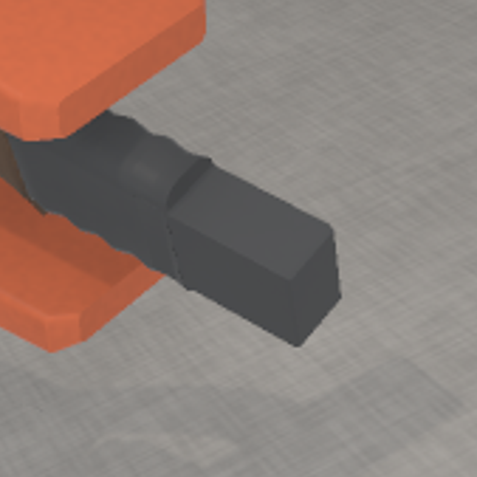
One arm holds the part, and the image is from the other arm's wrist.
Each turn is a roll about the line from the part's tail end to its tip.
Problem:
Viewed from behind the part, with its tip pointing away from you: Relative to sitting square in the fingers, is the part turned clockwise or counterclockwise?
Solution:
clockwise
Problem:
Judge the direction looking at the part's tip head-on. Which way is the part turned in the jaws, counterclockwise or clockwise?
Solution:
counterclockwise
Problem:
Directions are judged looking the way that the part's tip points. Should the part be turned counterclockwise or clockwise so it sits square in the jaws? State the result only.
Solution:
counterclockwise
